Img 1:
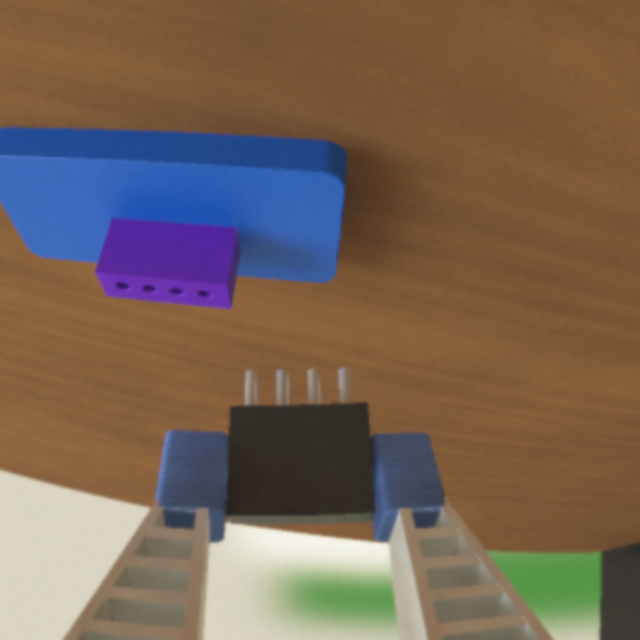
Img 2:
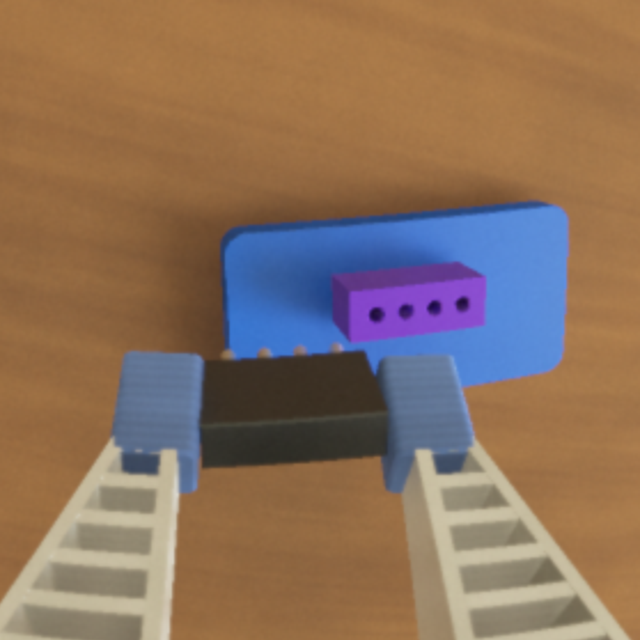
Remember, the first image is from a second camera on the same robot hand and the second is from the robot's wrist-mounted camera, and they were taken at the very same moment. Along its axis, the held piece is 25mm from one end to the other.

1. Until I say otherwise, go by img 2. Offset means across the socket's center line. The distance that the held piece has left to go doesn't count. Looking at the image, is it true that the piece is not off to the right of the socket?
Yes
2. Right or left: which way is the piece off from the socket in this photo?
It's off to the left.
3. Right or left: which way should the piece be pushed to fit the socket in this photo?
It should be pushed to the right.
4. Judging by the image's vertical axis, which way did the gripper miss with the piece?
Down
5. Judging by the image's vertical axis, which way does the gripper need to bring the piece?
Up
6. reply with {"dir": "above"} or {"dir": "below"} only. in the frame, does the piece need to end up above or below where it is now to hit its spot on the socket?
{"dir": "above"}
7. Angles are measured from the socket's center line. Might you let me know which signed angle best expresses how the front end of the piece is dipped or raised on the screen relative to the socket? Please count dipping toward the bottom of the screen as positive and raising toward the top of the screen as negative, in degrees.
-5°
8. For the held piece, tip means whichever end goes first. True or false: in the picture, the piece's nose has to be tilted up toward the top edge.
False
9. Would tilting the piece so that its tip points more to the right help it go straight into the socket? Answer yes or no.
no
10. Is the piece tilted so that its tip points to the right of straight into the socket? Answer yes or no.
yes
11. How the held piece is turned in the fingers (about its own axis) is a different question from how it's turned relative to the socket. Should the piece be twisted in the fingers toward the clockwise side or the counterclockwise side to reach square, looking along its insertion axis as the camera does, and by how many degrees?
the clockwise side, 5 degrees
